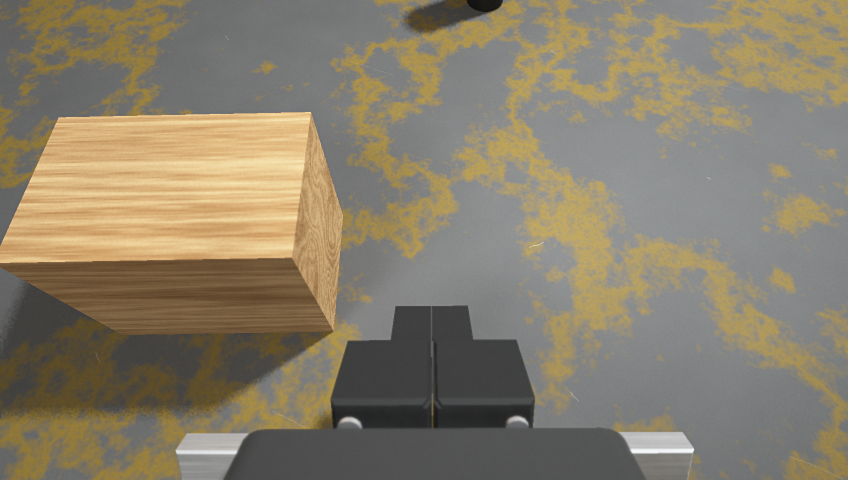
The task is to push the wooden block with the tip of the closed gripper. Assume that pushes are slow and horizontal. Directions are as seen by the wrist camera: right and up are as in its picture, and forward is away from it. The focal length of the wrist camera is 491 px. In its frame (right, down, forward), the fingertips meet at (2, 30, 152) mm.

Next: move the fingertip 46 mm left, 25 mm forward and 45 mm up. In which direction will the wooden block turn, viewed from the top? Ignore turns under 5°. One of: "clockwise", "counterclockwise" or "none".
counterclockwise
